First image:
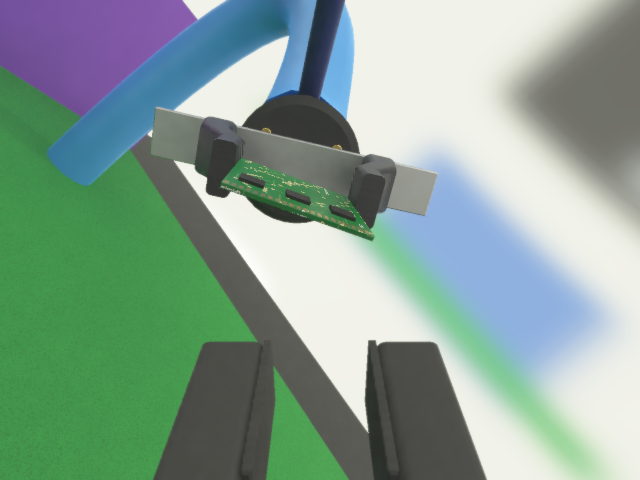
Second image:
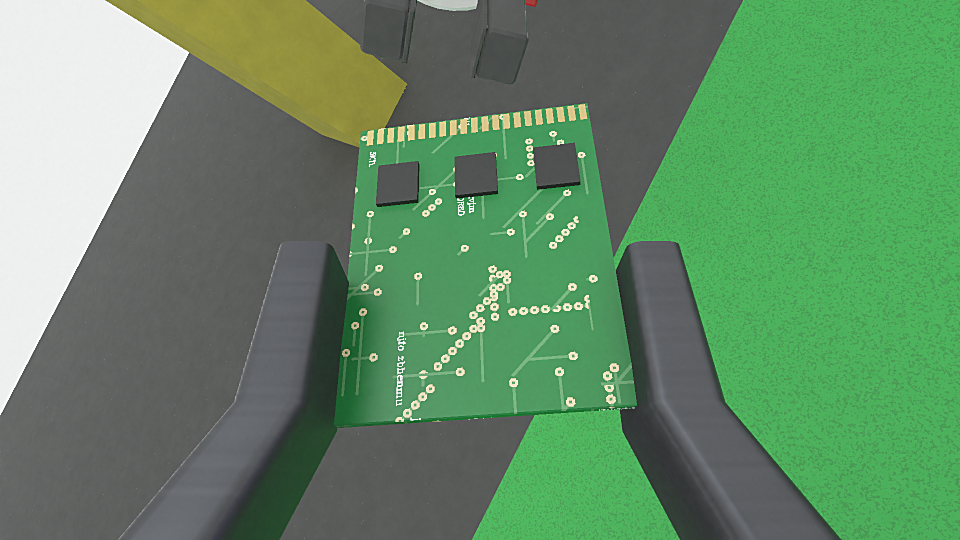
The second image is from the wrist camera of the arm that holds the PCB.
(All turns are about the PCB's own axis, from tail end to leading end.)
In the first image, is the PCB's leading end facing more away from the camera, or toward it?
Toward
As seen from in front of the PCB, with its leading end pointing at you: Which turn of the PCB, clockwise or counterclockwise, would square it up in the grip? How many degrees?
Counterclockwise, 8 degrees
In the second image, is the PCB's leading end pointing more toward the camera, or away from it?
Away
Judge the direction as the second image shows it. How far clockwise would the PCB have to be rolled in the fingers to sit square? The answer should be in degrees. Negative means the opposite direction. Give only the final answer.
8
